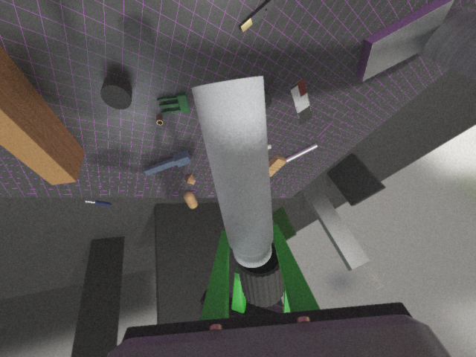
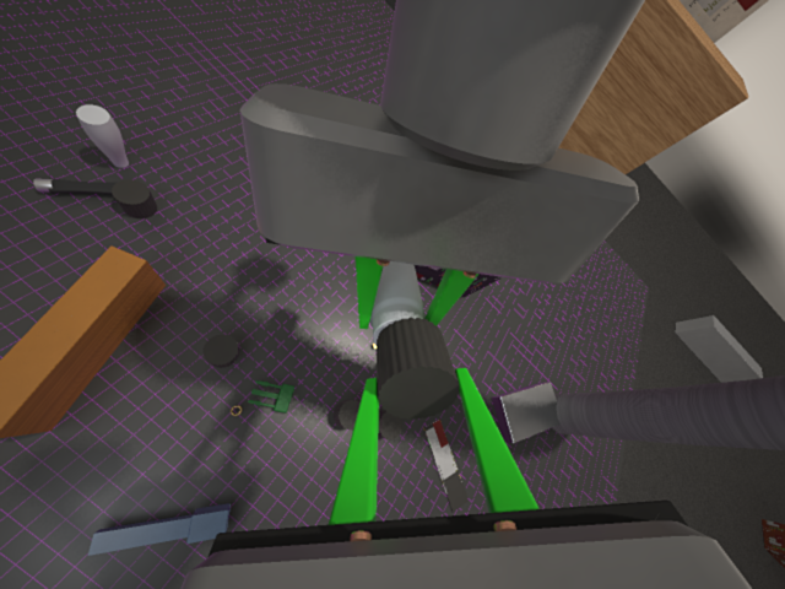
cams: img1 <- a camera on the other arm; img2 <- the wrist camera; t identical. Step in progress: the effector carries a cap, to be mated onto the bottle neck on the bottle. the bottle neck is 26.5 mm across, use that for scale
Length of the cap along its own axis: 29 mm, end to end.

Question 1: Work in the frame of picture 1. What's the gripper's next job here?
Swing the cap's tail end 6 degrees away from the viewer, pivoting on its leading end. Shift the cap 4.2 mm to the left and 1.6 mm away from the viewer. Then slide it straight on.
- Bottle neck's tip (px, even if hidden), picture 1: (252, 250)
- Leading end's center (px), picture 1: (259, 256)
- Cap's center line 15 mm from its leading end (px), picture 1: (261, 271)
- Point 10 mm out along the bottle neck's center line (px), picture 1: (253, 259)
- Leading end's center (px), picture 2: (409, 344)
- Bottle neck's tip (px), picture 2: (399, 338)
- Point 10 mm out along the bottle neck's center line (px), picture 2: (401, 354)
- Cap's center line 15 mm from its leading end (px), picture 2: (414, 367)
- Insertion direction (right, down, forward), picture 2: [-0.07, -0.63, 0.77]
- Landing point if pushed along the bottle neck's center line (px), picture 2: (408, 337)
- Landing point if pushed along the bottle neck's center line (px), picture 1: (258, 251)

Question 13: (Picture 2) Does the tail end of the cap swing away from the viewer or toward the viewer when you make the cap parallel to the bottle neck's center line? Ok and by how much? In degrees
Away, 6 degrees

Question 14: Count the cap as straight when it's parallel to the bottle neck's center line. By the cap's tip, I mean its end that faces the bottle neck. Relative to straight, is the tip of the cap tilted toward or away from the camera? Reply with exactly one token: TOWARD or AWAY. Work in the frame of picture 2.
AWAY

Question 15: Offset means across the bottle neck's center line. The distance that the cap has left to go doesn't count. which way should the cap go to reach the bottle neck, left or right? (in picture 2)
left

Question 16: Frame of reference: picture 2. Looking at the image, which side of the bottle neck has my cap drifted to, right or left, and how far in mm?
Right, 4.5 mm
